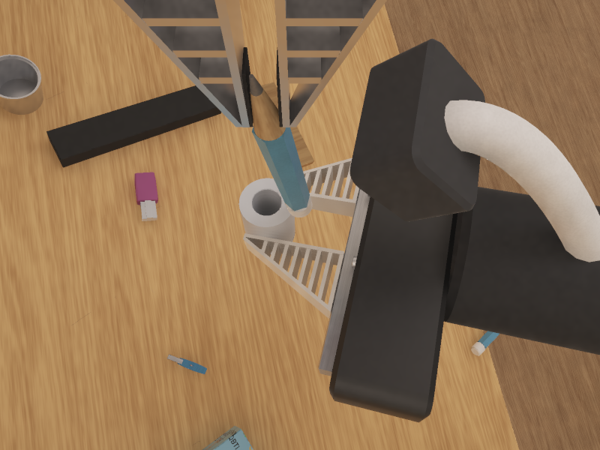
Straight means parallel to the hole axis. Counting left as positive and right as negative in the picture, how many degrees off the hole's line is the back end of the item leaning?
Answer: 7°

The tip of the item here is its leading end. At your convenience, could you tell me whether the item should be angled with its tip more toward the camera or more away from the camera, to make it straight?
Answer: Toward

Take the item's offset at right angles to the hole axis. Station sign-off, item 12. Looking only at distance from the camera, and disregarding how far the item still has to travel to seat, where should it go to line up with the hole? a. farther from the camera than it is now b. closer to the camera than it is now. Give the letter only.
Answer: a

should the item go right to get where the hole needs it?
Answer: no

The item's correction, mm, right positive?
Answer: -13.8 mm
